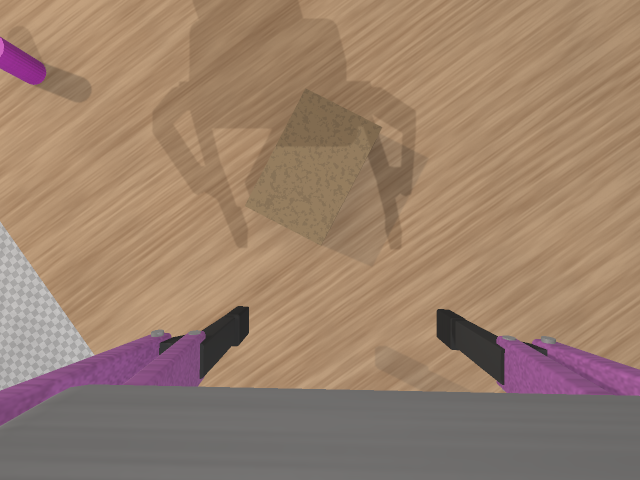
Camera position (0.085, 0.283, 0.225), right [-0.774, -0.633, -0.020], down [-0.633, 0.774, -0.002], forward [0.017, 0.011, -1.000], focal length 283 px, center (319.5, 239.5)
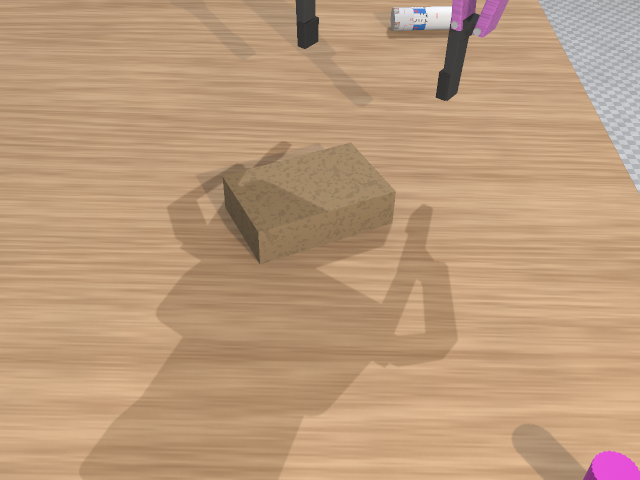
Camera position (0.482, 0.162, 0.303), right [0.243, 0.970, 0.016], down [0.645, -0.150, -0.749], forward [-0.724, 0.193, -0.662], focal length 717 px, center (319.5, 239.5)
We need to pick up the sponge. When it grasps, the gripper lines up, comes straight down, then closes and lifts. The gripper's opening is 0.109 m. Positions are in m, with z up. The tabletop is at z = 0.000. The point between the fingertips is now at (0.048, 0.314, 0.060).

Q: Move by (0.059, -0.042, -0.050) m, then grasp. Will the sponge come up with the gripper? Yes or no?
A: Yes
